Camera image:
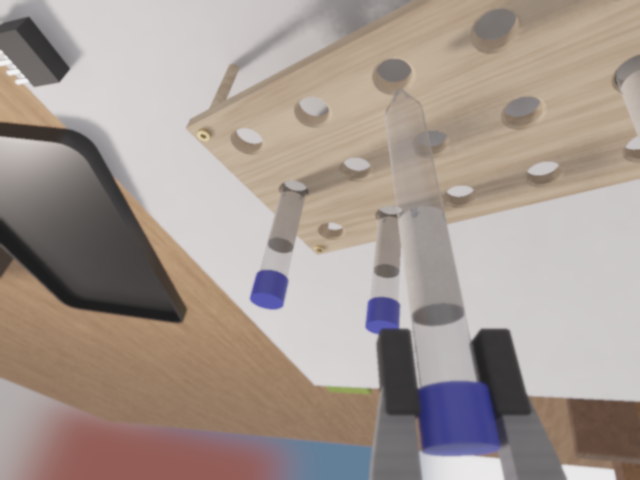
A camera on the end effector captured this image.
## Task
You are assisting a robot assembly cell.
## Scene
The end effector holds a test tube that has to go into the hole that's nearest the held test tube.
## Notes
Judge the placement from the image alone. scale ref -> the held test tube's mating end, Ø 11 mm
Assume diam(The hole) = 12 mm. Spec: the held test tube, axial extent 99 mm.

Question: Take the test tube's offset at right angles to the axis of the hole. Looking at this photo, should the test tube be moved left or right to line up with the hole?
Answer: It should be moved left.
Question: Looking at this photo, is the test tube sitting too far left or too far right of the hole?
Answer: It's sitting too far right.
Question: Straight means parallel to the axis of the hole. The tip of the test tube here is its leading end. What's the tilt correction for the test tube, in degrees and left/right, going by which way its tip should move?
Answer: 9° right
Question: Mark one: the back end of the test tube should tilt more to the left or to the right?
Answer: left
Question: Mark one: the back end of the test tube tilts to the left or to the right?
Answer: right
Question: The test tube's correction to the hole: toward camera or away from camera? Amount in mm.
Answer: Away from camera, 2.1 mm.
